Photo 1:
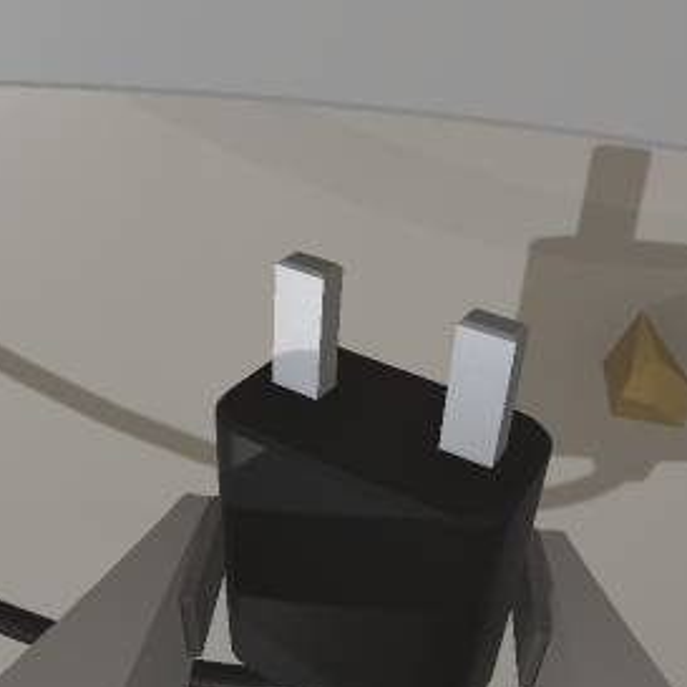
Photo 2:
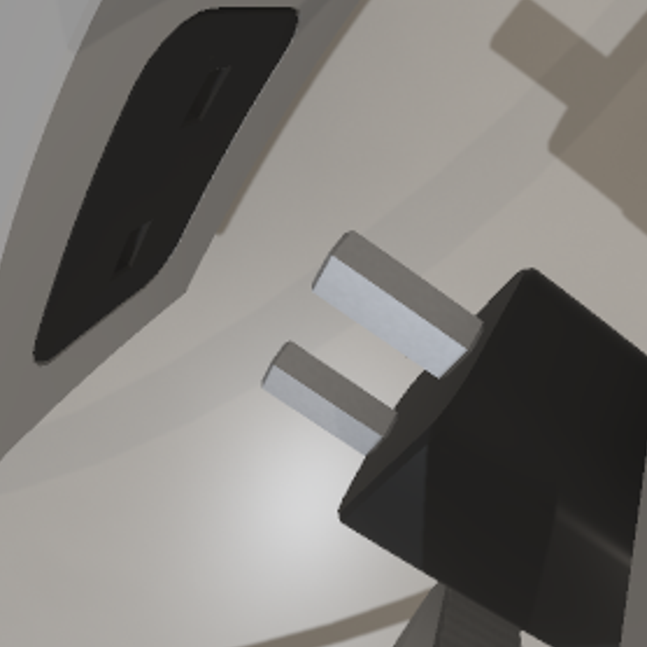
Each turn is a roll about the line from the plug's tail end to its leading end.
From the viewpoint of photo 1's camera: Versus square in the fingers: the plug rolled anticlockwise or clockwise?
clockwise
